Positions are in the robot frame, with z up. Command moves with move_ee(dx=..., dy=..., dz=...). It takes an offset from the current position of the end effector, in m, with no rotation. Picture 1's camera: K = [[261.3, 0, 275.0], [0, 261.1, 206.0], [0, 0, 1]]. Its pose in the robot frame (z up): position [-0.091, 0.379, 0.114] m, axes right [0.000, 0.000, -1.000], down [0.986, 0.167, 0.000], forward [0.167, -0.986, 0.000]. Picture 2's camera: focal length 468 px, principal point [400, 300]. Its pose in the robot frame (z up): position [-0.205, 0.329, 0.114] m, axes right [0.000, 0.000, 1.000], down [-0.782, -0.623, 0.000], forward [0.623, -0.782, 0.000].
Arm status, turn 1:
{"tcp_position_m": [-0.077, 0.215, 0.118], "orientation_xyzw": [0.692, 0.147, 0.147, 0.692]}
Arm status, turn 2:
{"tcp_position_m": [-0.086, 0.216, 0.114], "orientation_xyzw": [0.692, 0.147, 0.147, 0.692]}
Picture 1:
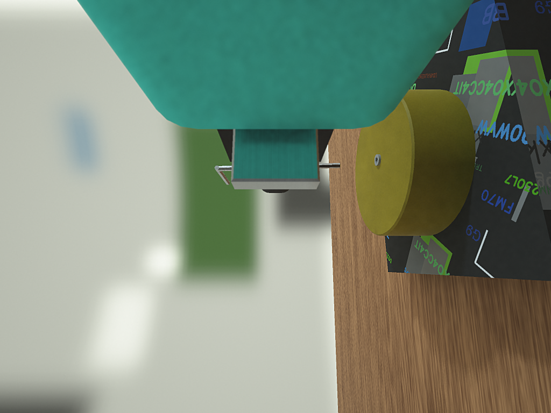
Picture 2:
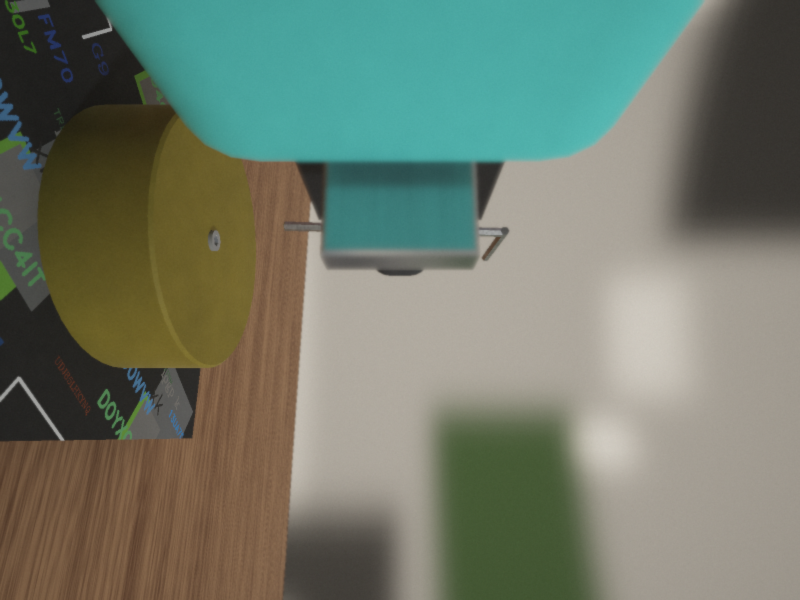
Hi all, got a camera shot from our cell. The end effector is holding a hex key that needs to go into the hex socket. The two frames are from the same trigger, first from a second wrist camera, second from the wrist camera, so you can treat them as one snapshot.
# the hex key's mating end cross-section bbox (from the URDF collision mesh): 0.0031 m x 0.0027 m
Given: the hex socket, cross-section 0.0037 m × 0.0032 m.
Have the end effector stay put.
move_ee(dx=0.000, dy=0.000, dz=0.000)
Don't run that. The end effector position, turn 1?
[-0.077, 0.215, 0.118]
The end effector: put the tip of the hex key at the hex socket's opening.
move_ee(dx=-0.003, dy=-0.003, dz=-0.023)
